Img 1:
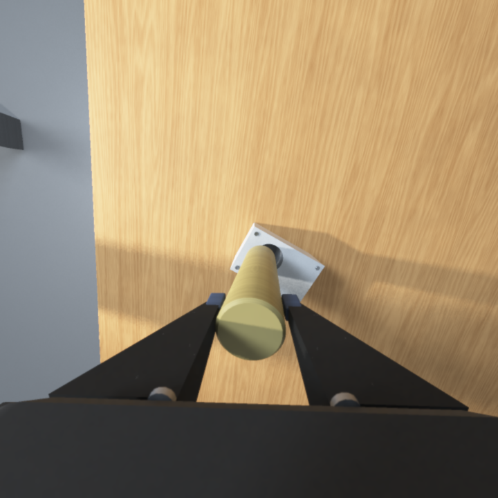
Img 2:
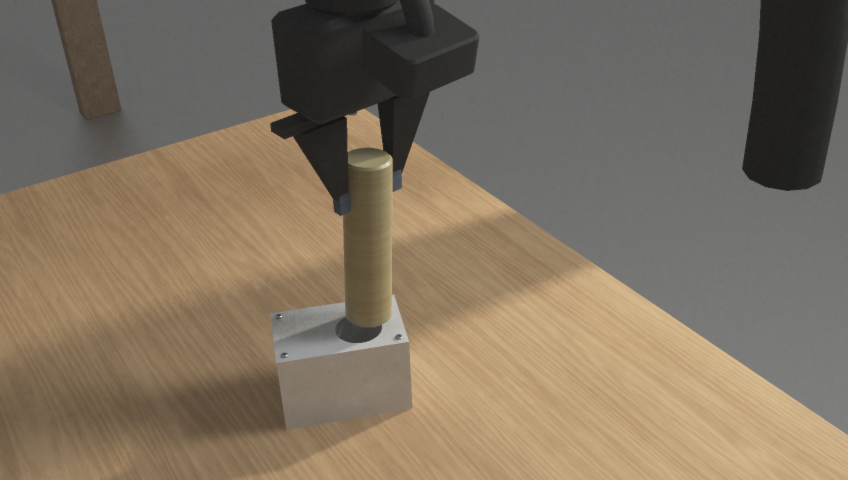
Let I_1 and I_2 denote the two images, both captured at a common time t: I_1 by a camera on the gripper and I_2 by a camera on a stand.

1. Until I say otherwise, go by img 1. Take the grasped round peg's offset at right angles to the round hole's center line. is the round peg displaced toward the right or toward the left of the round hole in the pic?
toward the left

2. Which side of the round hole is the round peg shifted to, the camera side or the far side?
The camera side, 2 mm.

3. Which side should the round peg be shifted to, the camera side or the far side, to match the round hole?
The far side, 2 mm.

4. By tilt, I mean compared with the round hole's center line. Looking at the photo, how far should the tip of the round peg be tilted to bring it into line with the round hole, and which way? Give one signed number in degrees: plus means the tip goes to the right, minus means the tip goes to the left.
-3.9°

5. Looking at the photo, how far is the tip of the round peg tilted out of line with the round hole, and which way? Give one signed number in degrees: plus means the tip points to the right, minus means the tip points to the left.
3.9°

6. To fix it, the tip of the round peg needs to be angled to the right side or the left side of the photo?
It needs to be angled to the left side.
